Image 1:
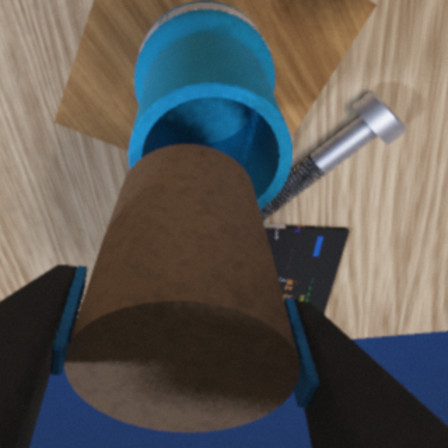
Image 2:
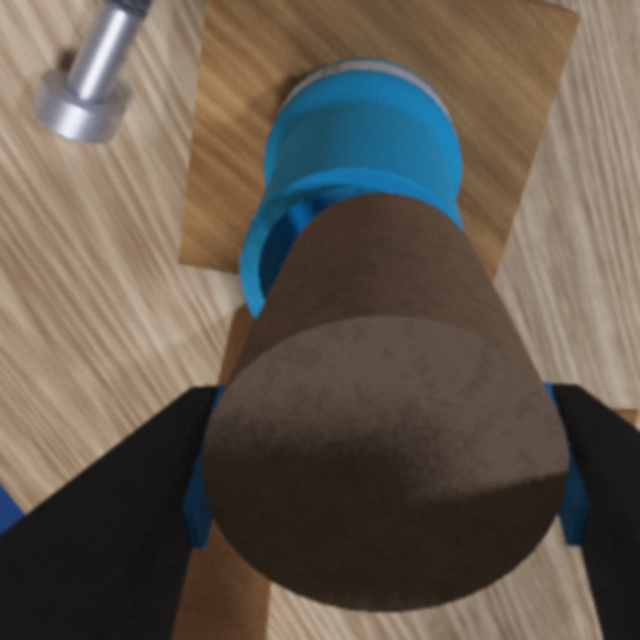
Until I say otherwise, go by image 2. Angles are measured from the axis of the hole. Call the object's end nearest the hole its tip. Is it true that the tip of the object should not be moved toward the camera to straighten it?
No

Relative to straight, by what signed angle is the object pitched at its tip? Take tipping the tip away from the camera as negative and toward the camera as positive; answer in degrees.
-4°

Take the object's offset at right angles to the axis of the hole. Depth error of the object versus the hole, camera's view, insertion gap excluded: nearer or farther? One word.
nearer

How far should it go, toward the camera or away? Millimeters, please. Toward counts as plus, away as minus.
-5 mm

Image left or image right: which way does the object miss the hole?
Image right

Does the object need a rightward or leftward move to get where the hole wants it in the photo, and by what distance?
Leftward, 4 mm

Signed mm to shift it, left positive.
4 mm
